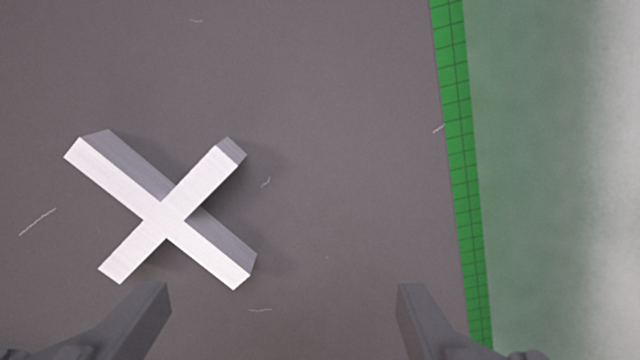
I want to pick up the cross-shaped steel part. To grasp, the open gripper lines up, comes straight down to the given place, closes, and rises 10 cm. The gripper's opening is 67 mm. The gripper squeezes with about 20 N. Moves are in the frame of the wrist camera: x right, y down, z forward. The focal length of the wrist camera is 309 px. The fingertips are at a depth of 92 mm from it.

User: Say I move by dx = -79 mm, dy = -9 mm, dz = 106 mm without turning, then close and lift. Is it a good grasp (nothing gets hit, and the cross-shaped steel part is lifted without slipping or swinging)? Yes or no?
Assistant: Yes

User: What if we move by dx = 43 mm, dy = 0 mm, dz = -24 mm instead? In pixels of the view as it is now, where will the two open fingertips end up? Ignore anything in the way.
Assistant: [315, 338] and [621, 340]

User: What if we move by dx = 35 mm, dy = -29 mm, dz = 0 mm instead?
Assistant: [287, 197] and [513, 199]

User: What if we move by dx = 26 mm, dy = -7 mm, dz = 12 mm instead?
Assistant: [266, 263] and [466, 264]
